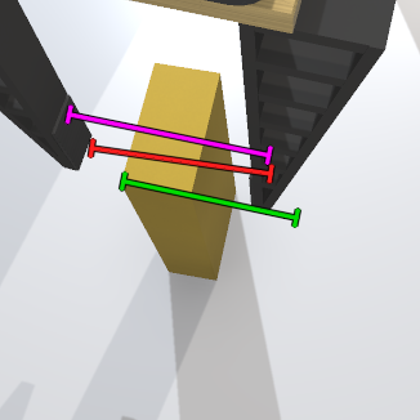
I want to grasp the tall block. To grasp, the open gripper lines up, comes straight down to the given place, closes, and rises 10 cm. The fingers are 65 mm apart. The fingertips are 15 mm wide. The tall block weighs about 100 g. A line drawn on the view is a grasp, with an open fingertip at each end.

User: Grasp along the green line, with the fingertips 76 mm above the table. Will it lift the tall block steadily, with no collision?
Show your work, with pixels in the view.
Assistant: Open fingertips: (123, 181) and (296, 217)
Way in: clear.
The fingers overlap it by 33 mm from their tips.
Width at the pads: 27 mm
Once gripped, the pads press on it head-on.
Weight: about 100 g
Center of mass: (190, 188), 10 mm horizontally from the middle of where it's gripped
The pads can hold that.
Answer: Yes
